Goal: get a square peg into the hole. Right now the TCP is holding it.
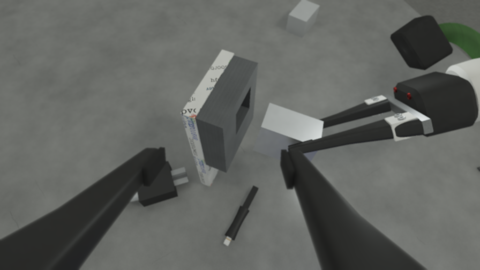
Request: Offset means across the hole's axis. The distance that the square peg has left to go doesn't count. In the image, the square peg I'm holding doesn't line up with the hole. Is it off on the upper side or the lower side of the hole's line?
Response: lower
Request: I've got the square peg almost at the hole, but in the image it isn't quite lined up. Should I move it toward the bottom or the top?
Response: top
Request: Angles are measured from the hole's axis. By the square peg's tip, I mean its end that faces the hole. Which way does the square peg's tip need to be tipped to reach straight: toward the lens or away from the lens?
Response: Away from the lens, by 8°.
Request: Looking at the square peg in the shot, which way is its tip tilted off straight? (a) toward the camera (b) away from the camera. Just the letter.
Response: a
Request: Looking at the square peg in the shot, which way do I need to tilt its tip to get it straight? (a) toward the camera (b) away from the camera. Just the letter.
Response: b
